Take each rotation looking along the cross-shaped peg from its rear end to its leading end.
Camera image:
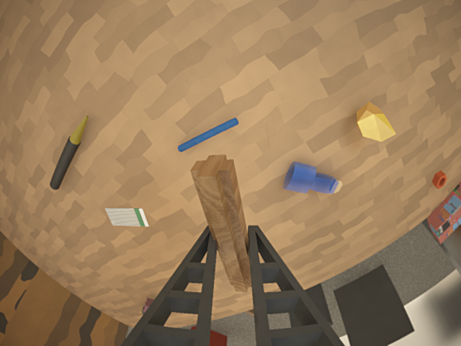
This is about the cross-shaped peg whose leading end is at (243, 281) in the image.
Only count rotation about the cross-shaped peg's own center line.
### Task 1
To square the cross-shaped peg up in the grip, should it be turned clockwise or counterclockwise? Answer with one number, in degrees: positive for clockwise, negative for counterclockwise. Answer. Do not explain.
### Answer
-13

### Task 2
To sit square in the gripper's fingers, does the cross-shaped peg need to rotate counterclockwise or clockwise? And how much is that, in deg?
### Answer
Counterclockwise, 13 degrees
